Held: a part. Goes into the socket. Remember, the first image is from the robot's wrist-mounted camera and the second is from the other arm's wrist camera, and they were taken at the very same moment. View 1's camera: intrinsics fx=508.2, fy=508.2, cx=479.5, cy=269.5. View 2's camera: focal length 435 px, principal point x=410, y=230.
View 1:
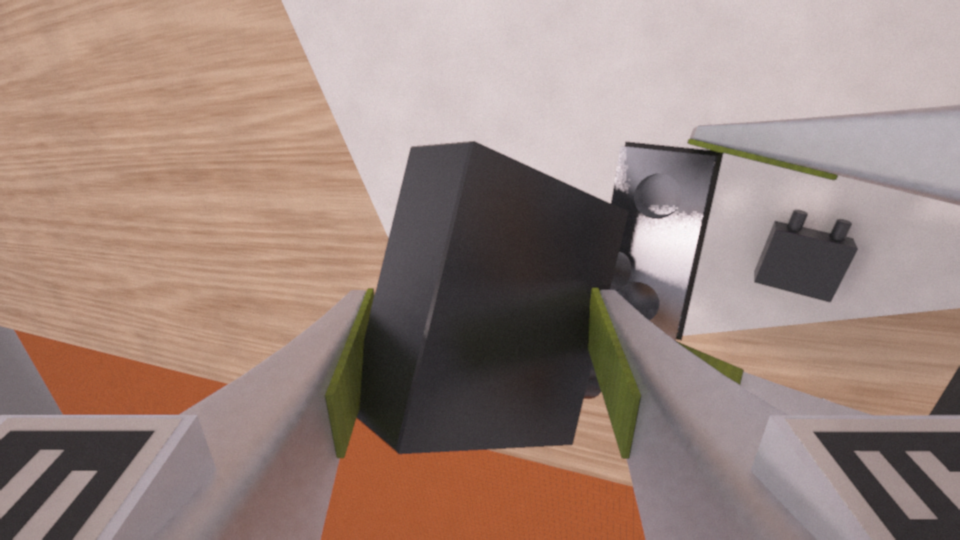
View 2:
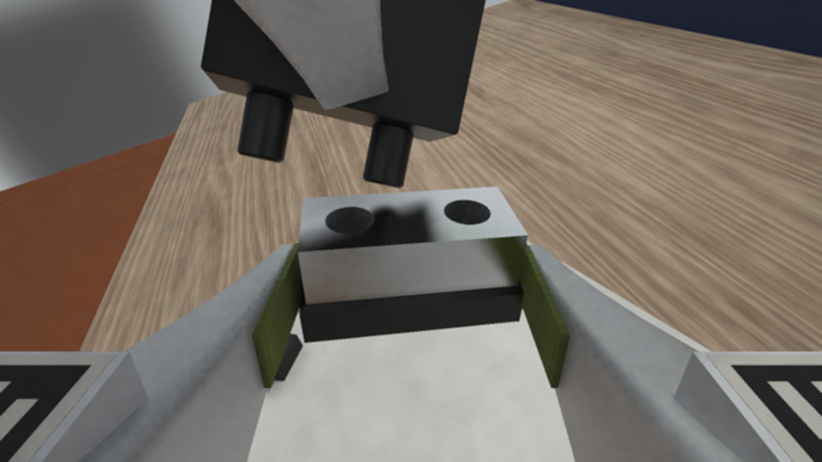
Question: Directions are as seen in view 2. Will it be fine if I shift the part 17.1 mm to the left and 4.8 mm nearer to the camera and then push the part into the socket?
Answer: Not yet. That move goes the wrong way. Swing the part's tail end 13.7° to the left and 29.9° nearer to the camera, pivoting on its tip. Twist it 3.4° clockwise, as seen from its tail end. Shift the part 17.1 mm to the right and 4.8 mm nearer to the camera. Then guide it straight in.
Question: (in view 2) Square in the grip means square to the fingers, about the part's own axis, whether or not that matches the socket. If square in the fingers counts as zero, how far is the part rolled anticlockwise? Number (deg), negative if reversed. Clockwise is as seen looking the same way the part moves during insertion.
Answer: -20.6
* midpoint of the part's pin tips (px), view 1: x=602, y=325
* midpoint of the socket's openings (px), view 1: x=646, y=251
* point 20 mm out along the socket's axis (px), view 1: x=634, y=267
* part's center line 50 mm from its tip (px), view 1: x=417, y=289
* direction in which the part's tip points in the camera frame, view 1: [0.75, 0.19, 0.63]
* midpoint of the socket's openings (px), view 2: x=409, y=215
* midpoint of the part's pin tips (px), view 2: x=323, y=172
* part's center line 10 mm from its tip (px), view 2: x=332, y=123
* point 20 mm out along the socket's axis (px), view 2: x=411, y=122
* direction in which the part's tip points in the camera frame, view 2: [-0.20, 0.98, 0.07]
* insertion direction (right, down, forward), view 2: [-0.02, 0.82, 0.57]
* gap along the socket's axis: 8.2 mm
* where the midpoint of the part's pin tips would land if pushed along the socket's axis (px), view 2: x=327, y=206
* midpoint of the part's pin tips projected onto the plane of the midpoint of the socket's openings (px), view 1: x=609, y=315
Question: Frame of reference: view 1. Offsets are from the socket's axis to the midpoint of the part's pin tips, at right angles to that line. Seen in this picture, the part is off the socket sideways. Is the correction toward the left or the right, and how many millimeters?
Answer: Toward the right, 7.4 mm
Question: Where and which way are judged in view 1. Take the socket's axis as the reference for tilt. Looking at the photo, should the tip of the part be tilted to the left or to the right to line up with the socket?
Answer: To the left.
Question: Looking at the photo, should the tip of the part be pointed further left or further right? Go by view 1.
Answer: It should be pointed further left.
